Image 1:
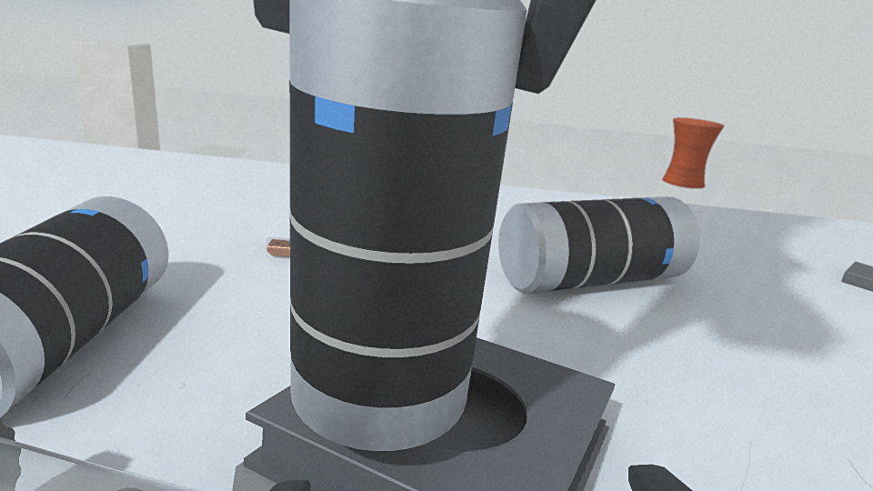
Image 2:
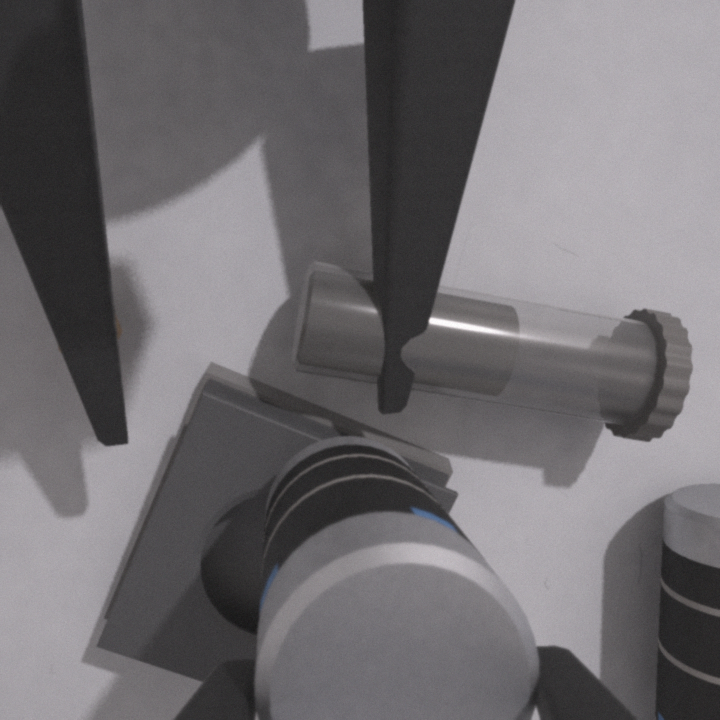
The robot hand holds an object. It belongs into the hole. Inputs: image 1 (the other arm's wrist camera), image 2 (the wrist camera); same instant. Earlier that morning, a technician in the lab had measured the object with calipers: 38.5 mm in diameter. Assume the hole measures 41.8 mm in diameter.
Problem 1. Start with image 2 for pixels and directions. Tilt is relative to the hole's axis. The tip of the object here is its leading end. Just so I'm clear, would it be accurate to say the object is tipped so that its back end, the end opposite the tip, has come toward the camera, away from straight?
Yes
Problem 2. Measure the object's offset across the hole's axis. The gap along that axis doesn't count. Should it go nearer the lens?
No
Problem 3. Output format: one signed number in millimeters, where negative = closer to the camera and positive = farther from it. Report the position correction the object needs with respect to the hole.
18.5
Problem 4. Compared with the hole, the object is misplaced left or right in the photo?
Right
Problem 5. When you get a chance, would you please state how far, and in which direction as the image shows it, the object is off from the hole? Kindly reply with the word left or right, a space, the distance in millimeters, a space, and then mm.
right 16.8 mm
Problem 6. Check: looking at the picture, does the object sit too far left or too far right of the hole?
Too far right
